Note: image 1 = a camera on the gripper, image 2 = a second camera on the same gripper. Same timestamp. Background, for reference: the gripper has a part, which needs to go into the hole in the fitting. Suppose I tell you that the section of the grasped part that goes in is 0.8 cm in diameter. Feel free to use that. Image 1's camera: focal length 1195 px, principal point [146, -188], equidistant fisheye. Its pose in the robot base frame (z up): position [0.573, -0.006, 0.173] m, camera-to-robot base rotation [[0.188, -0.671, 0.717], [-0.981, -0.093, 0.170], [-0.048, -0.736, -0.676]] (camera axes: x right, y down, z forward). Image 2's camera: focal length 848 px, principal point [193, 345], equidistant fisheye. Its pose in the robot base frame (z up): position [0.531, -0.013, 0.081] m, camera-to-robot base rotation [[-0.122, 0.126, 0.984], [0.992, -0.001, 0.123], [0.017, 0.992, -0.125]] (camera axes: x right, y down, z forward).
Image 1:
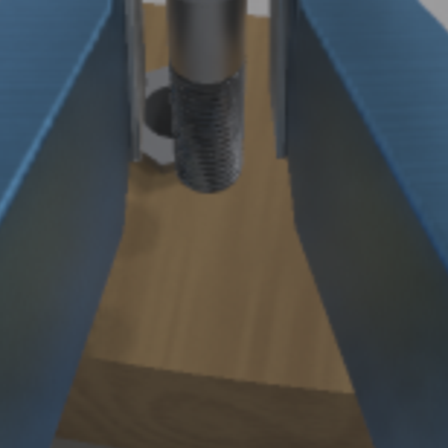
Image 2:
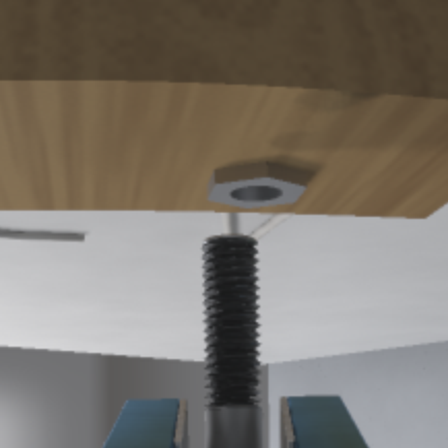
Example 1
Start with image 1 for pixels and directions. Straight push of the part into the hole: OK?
No. Move the part 4.0 mm left and 15.4 mm away from the camera. Then guide it straight in.
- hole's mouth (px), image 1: [173, 111]
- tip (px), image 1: [208, 166]
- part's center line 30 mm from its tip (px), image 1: [206, 10]
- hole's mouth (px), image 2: [256, 193]
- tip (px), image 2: [229, 240]
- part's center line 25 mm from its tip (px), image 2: [233, 423]
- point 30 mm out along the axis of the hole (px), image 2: [262, 383]
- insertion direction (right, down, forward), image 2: [-0.02, -0.99, 0.13]
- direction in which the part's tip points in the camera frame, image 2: [-0.02, -0.99, 0.13]
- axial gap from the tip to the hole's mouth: 11.5 mm
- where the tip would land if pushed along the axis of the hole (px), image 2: [227, 162]
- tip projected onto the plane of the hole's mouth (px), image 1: [209, 212]
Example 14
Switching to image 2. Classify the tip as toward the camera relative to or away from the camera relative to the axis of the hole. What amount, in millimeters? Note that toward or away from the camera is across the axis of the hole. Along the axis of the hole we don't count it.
toward, 15.3 mm
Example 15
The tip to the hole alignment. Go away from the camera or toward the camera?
away
